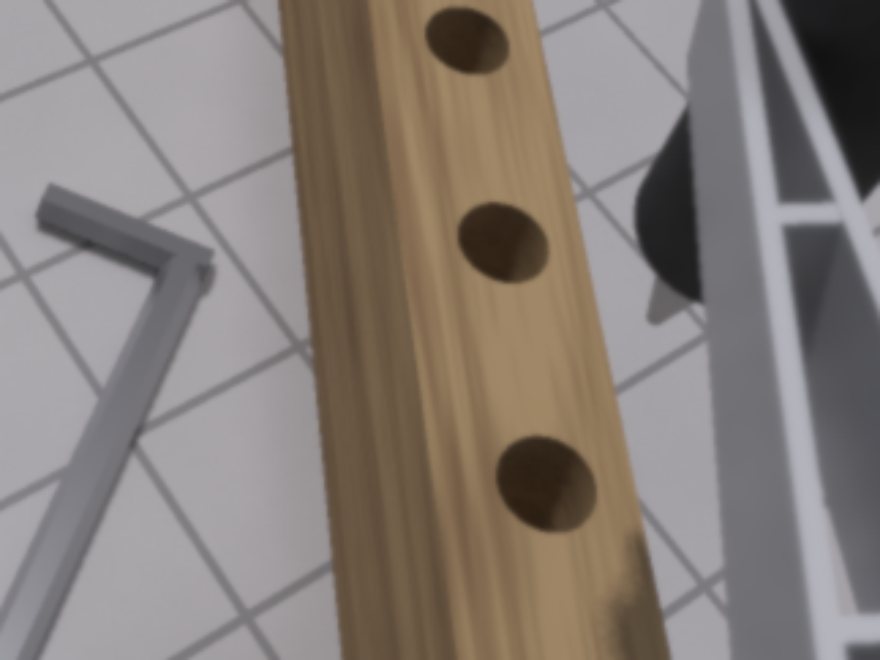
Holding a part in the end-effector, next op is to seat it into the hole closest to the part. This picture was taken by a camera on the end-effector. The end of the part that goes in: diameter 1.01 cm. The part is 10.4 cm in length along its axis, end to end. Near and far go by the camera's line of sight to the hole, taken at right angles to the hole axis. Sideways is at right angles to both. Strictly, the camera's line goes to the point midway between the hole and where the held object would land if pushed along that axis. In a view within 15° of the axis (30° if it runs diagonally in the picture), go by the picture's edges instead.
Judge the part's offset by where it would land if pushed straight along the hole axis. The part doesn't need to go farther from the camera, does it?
No, it doesn't.
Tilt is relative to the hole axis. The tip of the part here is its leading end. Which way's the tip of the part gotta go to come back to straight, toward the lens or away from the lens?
Toward
